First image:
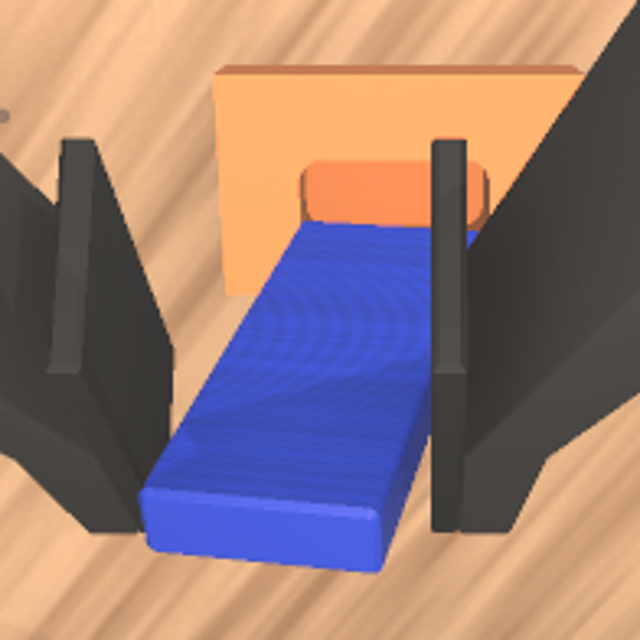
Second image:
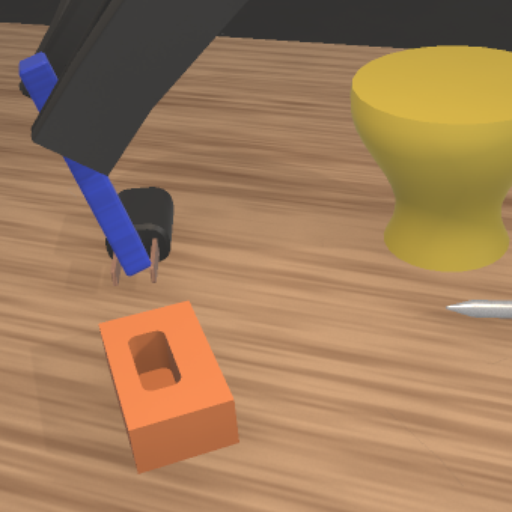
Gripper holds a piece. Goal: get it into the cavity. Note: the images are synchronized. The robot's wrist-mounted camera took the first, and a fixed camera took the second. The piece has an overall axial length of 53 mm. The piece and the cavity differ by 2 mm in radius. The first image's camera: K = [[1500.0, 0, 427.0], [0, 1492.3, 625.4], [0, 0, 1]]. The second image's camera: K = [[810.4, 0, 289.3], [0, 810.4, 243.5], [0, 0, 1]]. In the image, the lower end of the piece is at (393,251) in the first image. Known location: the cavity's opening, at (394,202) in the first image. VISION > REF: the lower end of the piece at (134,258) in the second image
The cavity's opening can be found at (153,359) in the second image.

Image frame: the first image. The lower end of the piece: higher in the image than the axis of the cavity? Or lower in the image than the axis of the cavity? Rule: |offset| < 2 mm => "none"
none
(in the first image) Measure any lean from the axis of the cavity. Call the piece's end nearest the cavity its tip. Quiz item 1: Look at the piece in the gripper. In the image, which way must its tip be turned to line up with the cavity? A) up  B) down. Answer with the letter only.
B
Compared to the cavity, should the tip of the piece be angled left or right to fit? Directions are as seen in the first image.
Left.
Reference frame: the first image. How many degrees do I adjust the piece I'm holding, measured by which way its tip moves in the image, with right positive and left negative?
-12°
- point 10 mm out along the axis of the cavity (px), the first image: (394,215)
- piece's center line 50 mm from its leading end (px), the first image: (269,512)
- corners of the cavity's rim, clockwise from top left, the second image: (126,338), (162,328), (183,382), (144,393)
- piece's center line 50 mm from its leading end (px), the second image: (38,74)
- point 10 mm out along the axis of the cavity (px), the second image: (148,330)
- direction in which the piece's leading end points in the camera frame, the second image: [0.36, 0.84, 0.41]
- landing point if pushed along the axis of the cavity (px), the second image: (153,359)
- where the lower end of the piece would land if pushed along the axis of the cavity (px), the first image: (393,203)
